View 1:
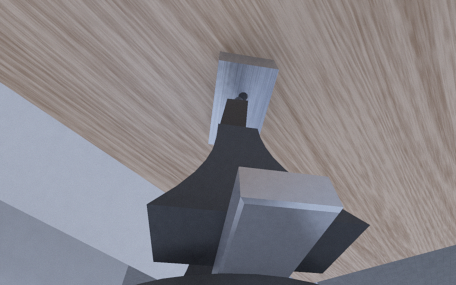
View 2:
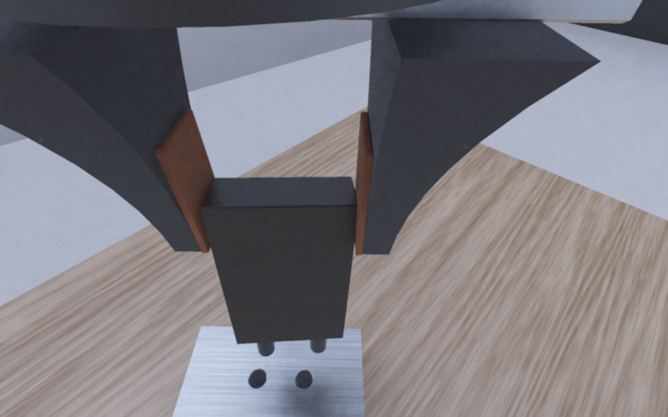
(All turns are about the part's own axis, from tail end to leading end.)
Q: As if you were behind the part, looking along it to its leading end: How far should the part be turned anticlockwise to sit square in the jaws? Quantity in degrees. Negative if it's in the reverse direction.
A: -6
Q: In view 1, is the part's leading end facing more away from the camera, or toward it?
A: Away
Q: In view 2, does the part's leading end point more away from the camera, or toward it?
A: Away
